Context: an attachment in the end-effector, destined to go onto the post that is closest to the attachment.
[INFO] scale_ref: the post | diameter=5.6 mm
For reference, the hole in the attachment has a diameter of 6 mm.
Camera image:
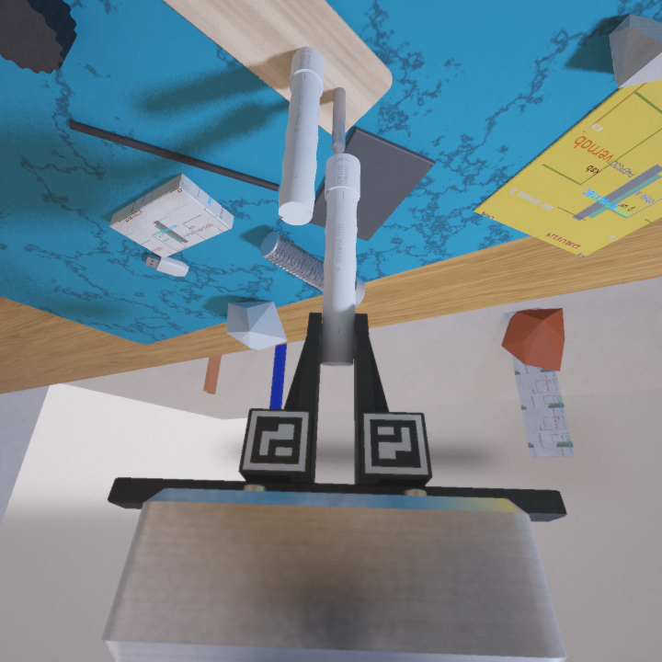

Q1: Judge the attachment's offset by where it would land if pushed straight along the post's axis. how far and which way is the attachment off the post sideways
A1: 2.1 mm right

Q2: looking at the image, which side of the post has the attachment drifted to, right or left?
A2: right

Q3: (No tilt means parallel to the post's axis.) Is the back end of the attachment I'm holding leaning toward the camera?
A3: No.

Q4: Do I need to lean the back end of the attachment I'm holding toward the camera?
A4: Yes.
